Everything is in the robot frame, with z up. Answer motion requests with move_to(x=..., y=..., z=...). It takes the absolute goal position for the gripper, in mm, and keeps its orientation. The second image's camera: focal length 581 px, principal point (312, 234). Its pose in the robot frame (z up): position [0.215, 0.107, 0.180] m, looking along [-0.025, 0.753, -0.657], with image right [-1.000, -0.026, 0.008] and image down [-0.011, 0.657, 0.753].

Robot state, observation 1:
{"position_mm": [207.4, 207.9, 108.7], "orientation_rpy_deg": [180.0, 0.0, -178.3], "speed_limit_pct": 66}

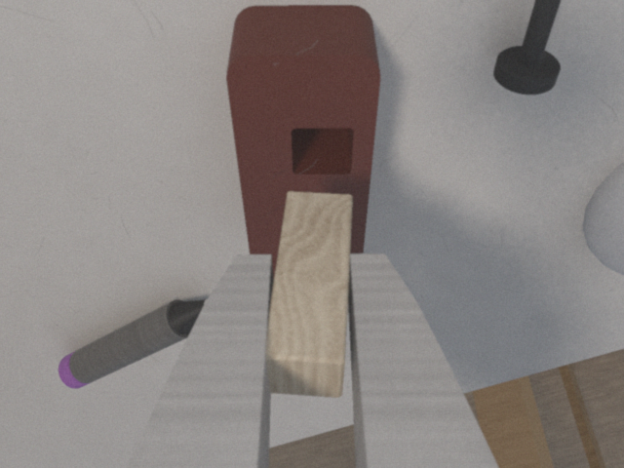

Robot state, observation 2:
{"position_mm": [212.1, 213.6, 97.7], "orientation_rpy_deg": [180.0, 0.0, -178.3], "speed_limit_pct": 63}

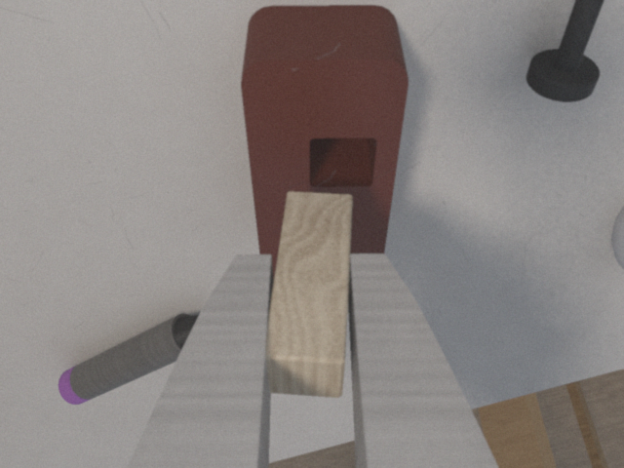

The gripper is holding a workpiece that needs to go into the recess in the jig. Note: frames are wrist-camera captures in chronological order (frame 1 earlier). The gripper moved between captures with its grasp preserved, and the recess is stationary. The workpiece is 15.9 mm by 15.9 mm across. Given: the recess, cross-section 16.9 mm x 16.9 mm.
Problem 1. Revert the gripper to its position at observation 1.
move_to(x=207.4, y=207.9, z=108.7)
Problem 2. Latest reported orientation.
[180.0, 0.0, -178.3]
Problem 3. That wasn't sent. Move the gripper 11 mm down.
move_to(x=212.1, y=213.6, z=86.7)
